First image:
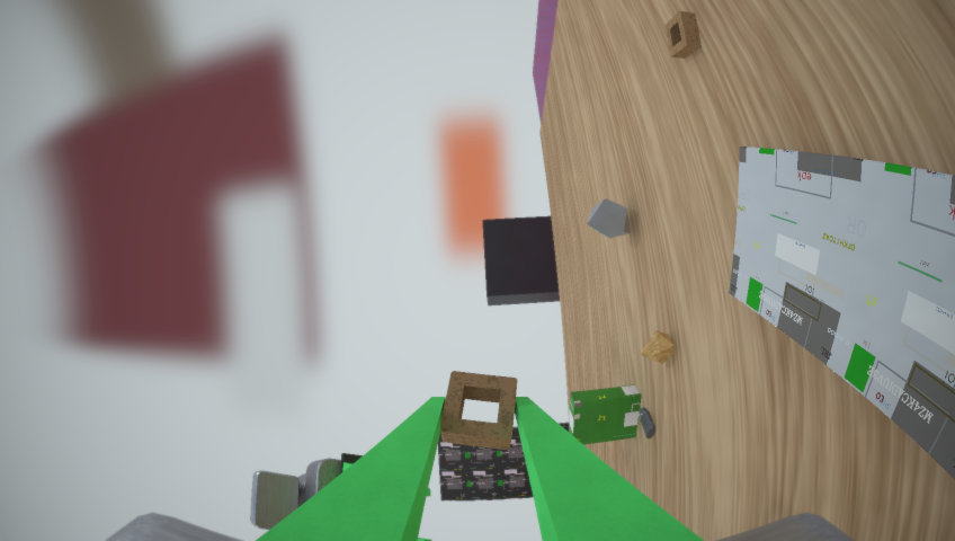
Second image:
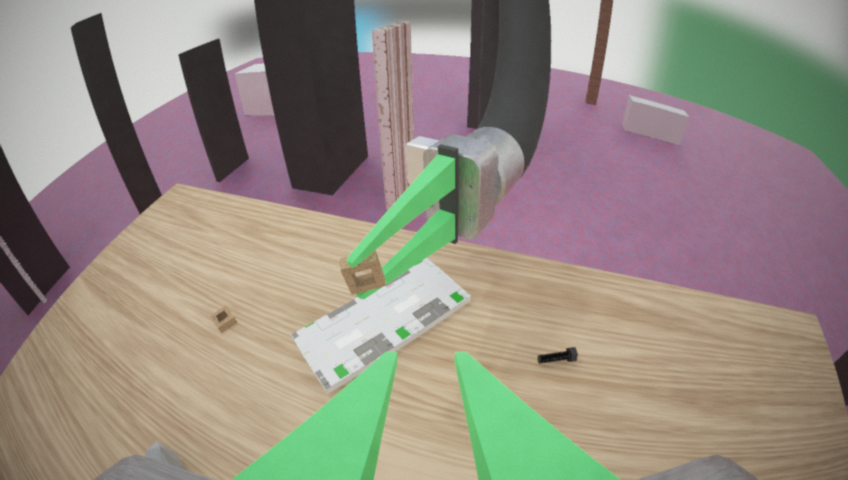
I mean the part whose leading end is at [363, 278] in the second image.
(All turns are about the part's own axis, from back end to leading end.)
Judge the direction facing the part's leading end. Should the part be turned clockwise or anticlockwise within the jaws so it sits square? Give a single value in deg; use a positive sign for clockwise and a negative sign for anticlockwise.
7.5

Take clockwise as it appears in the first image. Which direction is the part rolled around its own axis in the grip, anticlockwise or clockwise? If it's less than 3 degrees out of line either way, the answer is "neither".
clockwise

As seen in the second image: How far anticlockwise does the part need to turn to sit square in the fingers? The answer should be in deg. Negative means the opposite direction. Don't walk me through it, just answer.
-7.5
